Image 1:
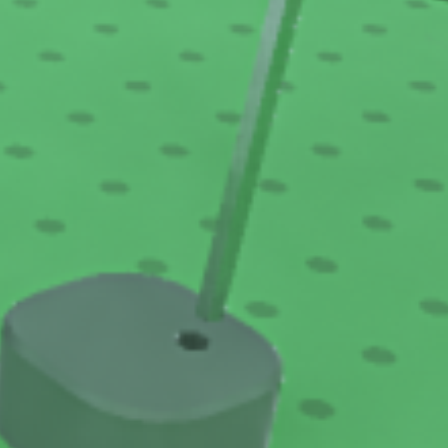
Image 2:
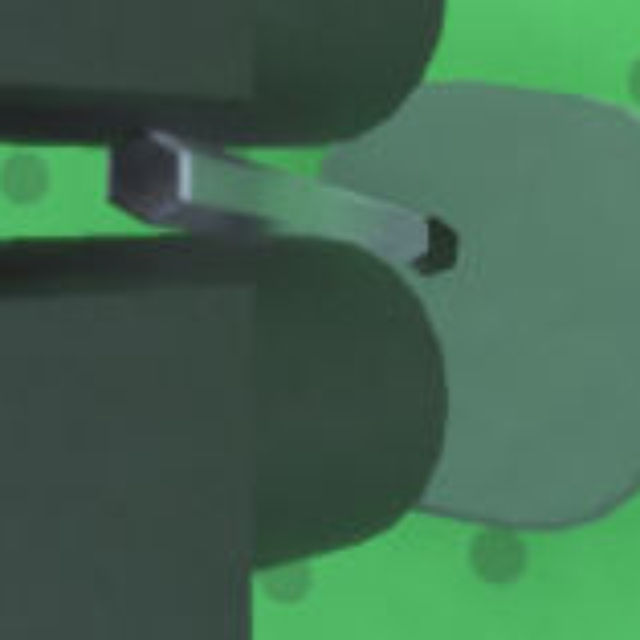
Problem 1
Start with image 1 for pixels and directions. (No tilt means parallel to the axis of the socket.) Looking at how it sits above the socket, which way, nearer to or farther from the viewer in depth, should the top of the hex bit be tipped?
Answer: Away from the viewer
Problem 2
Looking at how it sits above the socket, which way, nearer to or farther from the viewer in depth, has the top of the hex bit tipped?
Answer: Toward the viewer
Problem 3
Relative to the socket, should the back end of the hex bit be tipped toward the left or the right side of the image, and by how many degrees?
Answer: Toward the left side, 2.8 degrees
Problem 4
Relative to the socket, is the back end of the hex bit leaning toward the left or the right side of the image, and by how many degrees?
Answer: Toward the right side, 2.8 degrees
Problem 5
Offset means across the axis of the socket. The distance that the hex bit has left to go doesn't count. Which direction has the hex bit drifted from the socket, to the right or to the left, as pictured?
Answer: It has drifted to the right.
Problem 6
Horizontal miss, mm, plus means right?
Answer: 1.3 mm
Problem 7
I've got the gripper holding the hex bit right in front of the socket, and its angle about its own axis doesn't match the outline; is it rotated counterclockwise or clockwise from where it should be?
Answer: It's rotated 8.6° counterclockwise from where it should be.
